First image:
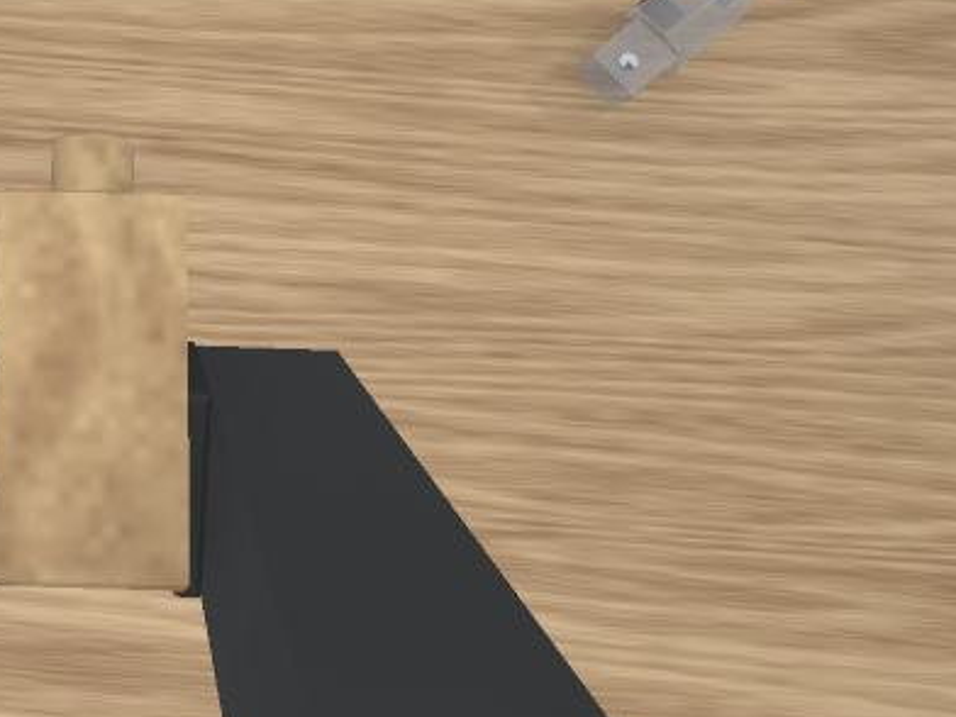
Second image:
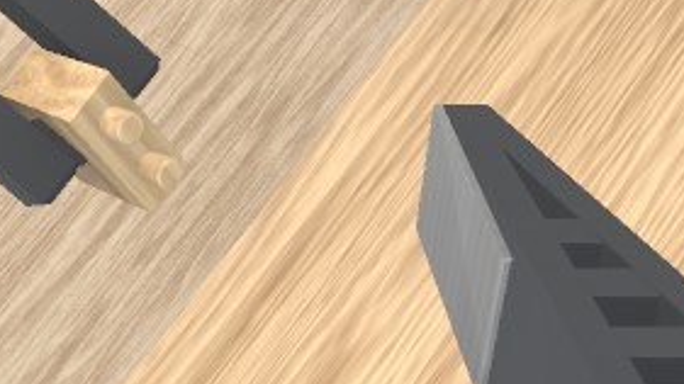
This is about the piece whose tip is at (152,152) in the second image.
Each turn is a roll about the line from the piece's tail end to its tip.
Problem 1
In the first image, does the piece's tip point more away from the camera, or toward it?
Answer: Away
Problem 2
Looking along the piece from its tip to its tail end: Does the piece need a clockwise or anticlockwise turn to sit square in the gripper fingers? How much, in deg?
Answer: 0°
